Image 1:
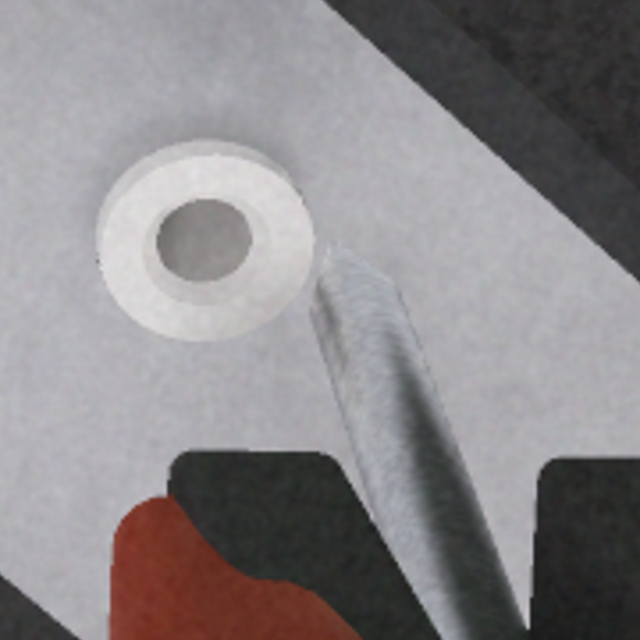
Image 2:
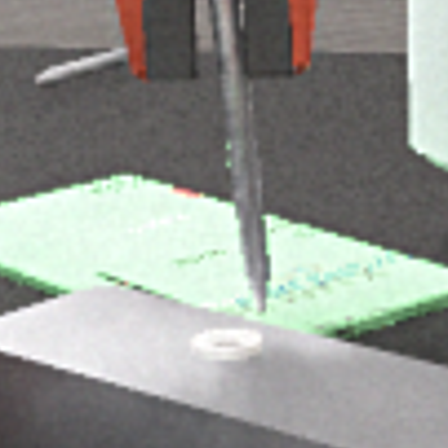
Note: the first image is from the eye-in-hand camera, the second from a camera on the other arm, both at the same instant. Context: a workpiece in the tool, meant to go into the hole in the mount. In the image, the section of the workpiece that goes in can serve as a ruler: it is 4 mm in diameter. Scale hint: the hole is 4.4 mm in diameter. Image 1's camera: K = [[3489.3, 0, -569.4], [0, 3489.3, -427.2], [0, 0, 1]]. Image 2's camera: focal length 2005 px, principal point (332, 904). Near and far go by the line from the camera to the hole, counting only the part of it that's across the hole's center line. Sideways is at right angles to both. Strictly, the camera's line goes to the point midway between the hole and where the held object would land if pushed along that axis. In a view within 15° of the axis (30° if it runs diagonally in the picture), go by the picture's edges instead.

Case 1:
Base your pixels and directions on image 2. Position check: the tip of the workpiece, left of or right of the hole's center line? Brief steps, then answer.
Tip at (262, 315), hole at (227, 339)
Gap along the axis ≈ 2.8 mm
Pushed straight in, it lands at (263, 334)
Its miss has a component of 36.5 px right
Scale that way ≈ 7.0 px/mm
Offset = 36.5 / 7.0 = 5.2 mm
=> Right
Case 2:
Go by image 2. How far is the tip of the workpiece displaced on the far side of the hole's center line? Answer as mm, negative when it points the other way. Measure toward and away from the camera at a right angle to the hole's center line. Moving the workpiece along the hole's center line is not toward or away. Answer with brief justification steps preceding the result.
Image 2: tip at (262, 315), hole at (227, 339)
Image 1: tip at (335, 247), hole at (207, 249)
Let g be the gap along the axis, d the offset away from image 2's camera, and s the offset to the right in image 2
s ≈ 5.2 mm
In image 2 it looks 3.1 mm out along the axis: 0.95 g + 0.31 d = 3.1
In image 1 it looks 1.6 mm out along the axis: 0.53 g - 0.81 d + 0.27 s = 1.6
Solving: g = 2.8 mm, d = 1.6 mm
=> 1.6
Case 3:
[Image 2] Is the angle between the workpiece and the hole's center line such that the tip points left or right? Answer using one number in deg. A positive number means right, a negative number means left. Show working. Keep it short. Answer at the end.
Tip at (262, 315)
30 mm back along its center line: (235, 93)
If it were straight, that would be at (249, 94)
The difference has a component of 13.9 px left
At about 7.44 px/mm, that's 13.9 / 7.44 = 1.9 mm
Its rear end leans asin(1.9 / 30) = 4° that way, so its tip points right
=> 4
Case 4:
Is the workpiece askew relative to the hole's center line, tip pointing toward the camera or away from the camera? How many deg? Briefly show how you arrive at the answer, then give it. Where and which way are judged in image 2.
If it were straight, the workpiece would be seen about 73° from end-on
It's seen about 77° from end-on
Its rear end leans 77 - 73 = 4° away from the camera, so its tip points toward the camera
=> Toward, 4°
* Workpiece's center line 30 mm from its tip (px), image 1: (461, 609)
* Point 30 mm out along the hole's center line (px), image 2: (212, 121)
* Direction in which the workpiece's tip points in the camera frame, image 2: [0.10, 0.86, 0.50]
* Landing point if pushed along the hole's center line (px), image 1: (322, 216)
